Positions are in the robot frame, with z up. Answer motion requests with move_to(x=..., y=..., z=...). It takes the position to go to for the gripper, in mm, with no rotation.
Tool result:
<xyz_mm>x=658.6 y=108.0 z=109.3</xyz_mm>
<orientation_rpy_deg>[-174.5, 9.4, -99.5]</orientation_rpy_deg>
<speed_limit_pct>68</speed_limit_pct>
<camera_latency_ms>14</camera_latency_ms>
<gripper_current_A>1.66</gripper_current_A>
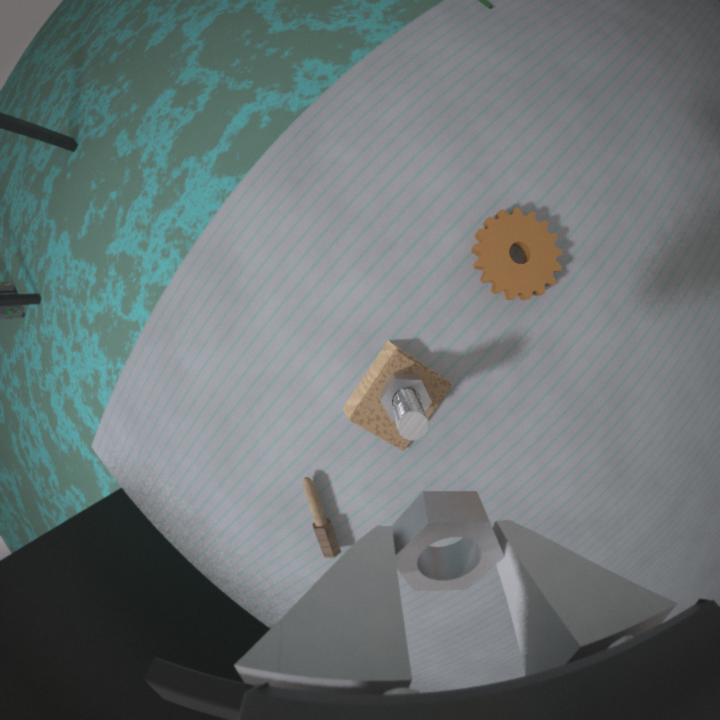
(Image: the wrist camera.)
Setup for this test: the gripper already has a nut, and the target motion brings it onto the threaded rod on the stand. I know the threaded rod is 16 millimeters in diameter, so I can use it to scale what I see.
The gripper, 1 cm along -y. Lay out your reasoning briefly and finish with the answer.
Now at x=658.6 y=108.0 z=109.3
Move by x=0.0 y=-10.0 z=0.0
x: 658.6 + 0.0 = 658.6
y: 108.0 - 10.0 = 98.0
z: 109.3 + 0.0 = 109.3
Answer: move_to(x=658.6, y=98.0, z=109.3)
